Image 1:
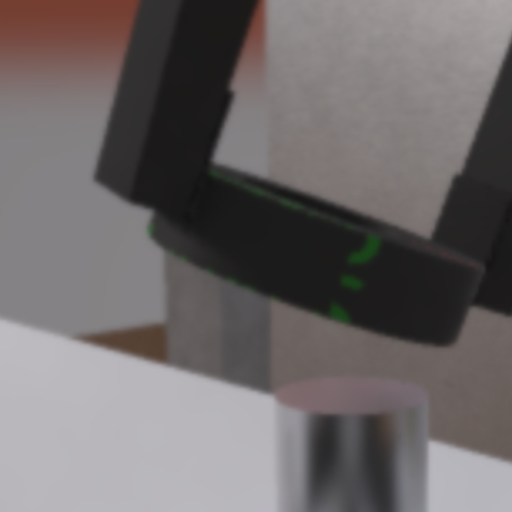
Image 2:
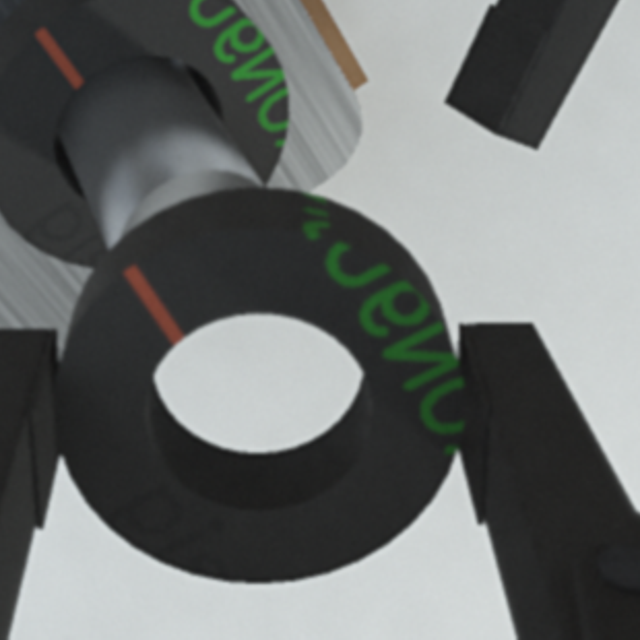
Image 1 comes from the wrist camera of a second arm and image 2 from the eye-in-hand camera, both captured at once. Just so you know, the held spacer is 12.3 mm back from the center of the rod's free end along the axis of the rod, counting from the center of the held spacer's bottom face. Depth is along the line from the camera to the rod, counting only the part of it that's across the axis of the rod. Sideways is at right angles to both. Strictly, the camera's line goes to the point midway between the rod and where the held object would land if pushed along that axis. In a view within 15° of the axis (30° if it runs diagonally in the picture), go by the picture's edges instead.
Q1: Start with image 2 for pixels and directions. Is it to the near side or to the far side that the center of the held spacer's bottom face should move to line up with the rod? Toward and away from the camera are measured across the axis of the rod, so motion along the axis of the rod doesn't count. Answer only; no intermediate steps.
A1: Near side

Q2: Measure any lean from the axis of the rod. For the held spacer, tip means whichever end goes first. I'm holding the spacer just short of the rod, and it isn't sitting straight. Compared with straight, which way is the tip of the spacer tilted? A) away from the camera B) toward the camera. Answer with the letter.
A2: A

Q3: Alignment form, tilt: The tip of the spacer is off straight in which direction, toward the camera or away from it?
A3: The tip is off straight by 15° away from the camera.

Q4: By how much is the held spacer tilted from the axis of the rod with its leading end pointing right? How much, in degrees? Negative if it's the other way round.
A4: 14

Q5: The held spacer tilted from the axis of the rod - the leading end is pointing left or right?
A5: Right
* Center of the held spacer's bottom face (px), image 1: (301, 286)
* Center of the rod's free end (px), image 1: (350, 394)
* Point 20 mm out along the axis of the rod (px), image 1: (350, 226)
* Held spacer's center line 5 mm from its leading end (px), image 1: (315, 247)
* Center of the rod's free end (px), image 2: (199, 244)
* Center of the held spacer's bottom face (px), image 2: (258, 361)
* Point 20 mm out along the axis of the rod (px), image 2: (260, 355)
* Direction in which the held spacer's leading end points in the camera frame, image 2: [0.00, -0.32, 0.95]
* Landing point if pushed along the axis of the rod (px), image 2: (222, 295)
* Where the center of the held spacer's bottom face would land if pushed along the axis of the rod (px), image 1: (303, 384)

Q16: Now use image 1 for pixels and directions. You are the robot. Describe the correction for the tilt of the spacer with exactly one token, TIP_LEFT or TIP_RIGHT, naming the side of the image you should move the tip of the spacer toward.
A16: TIP_RIGHT

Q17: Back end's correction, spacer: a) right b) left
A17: b
